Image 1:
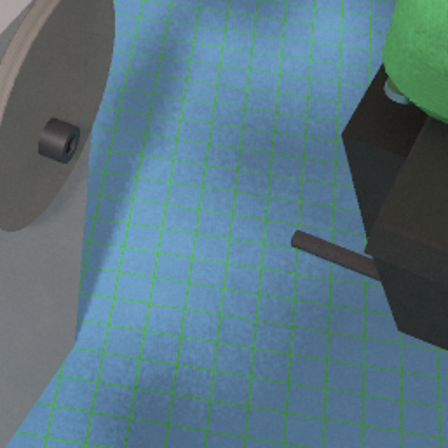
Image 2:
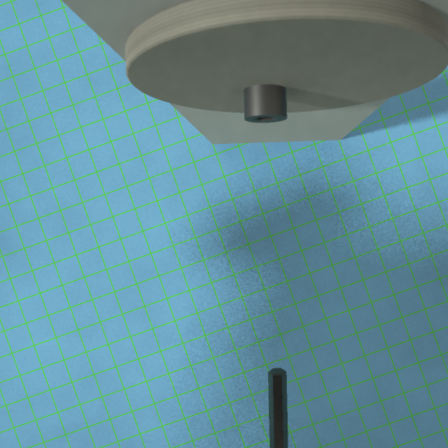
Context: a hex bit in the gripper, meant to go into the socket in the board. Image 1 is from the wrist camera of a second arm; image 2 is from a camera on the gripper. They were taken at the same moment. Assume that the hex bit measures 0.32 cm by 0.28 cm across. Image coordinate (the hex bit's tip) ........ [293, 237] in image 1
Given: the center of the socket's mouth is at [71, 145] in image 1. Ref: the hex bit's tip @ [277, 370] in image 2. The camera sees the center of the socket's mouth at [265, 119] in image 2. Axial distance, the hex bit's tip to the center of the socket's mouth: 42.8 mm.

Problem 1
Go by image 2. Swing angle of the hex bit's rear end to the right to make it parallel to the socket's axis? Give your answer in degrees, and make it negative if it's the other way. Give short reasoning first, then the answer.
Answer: Tip at [277, 370]
10 mm back along its center line: [278, 429]
If it were straight, that would be at [279, 429]
The difference has a component of 0.5 px to the left
At about 5.84 px/mm, that's 0.5 / 5.84 = 0.1 mm
Its rear end leans asin(0.1 / 10) = 1° that way, so its tip points to the right
Answer: 1
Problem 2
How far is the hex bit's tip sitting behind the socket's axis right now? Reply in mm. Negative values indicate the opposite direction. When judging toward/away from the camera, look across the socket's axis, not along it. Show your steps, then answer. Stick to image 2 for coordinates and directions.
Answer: Image 2: tip at [277, 370], socket at [265, 119]
Image 1: tip at [293, 237], socket at [71, 145]
Let g be the gap along the axis, d the offset away from image 2's camera, and s the offset to the right in image 2
s ≈ 0.7 mm
In image 2 it looks 42.4 mm out along the axis: 0.98 g + 0.19 d = 42.4
In image 1 it looks 0.9 mm across the axis (down is positive): 0.71 d - 0.7 s = 0.9
Solving: g = 42.9 mm, d = 2.0 mm
Answer: 2.0
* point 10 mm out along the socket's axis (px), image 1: [121, 165]
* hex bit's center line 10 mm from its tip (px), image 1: [348, 259]
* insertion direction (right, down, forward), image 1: [-0.89, -0.37, 0.27]
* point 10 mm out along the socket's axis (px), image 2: [267, 179]
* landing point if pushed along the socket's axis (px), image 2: [269, 121]
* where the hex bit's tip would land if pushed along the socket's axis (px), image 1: [72, 151]
